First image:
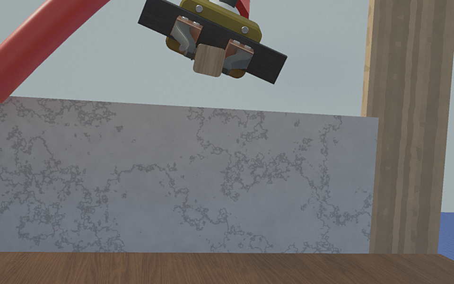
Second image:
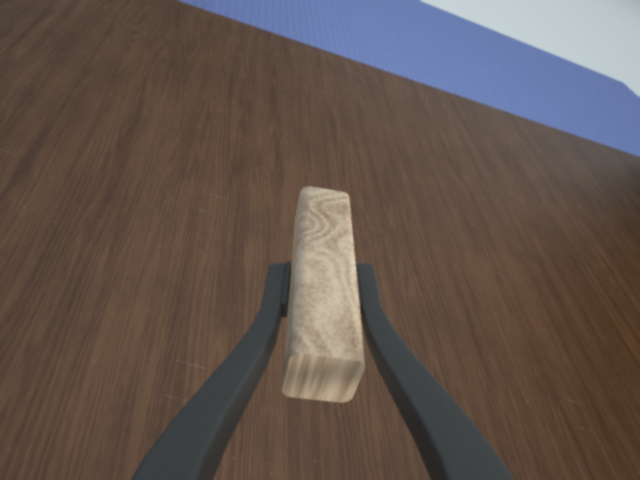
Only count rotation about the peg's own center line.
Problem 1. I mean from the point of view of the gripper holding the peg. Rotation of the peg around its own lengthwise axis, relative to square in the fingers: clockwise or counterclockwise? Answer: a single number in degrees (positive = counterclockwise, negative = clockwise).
-11
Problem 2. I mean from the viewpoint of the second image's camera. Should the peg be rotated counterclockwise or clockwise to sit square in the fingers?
Counterclockwise
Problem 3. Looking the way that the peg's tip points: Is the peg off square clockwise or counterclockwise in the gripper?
Clockwise
